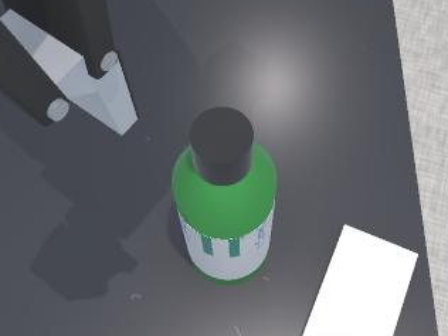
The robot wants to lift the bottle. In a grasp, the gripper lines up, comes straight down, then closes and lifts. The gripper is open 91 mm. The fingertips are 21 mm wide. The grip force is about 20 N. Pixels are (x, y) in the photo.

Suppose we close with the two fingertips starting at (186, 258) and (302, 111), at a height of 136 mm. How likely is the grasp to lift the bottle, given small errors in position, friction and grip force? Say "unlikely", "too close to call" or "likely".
too close to call
